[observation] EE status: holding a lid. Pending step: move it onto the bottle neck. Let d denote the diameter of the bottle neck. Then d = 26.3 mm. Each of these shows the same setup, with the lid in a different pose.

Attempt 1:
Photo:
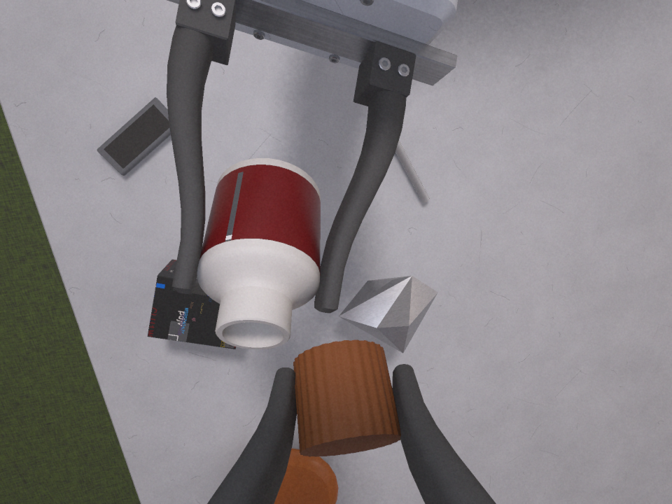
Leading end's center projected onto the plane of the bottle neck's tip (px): (338, 332)

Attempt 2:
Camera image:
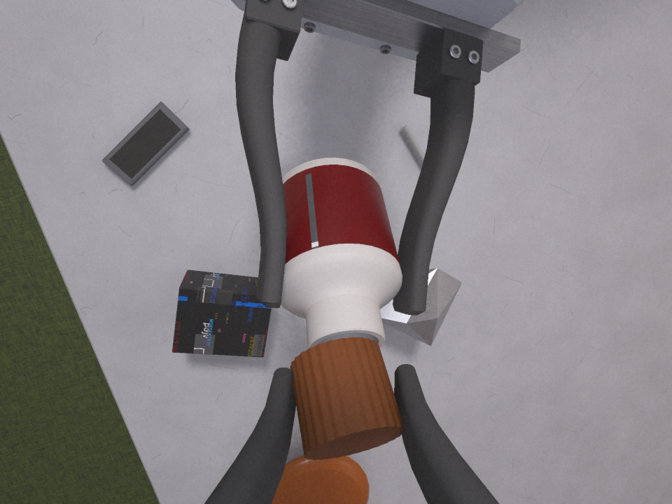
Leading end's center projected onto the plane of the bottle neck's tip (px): (334, 351)

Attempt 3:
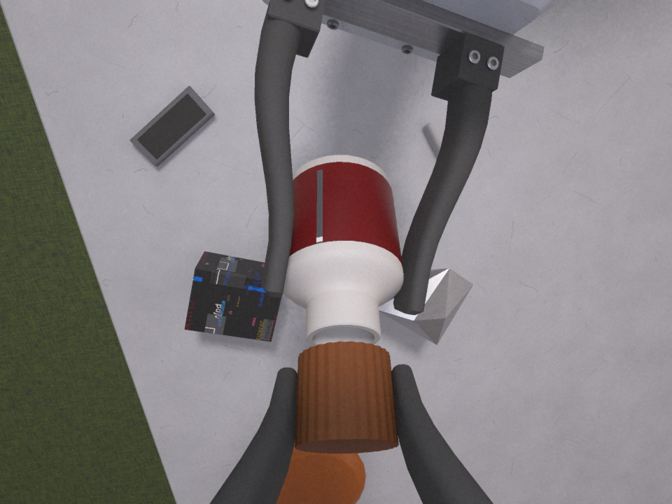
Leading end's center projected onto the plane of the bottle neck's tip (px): (343, 339)

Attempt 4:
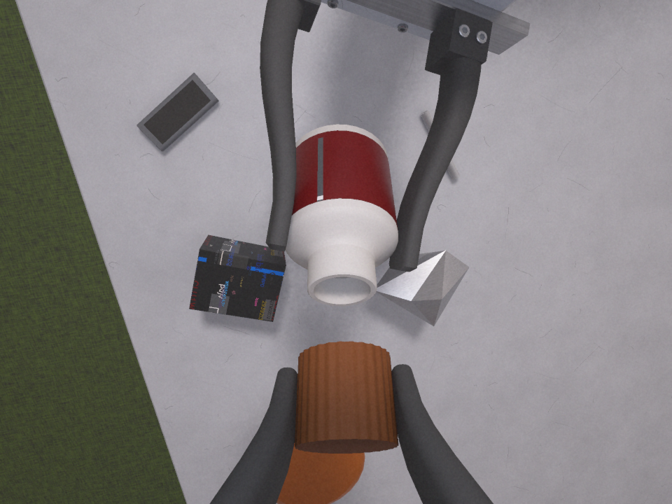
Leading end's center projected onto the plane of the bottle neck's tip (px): (342, 291)

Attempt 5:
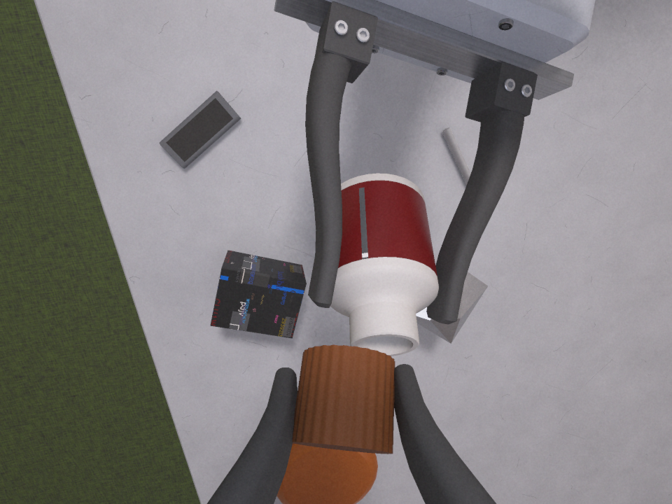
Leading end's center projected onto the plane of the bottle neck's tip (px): (348, 332)
